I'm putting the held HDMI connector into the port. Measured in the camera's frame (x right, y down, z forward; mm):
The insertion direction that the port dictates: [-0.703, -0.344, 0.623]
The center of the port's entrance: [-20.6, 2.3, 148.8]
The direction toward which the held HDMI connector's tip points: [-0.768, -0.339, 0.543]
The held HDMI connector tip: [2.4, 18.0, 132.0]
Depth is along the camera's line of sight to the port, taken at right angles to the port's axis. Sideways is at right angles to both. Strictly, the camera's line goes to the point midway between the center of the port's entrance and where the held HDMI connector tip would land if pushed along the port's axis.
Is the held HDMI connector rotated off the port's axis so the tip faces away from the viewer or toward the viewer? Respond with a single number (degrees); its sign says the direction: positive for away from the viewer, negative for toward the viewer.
-5.3
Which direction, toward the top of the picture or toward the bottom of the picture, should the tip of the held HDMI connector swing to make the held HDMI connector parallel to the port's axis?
up
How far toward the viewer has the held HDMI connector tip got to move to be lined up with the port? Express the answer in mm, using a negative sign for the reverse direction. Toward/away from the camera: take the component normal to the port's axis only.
4.4
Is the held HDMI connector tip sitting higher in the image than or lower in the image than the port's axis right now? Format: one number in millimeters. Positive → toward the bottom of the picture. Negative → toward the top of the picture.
3.5
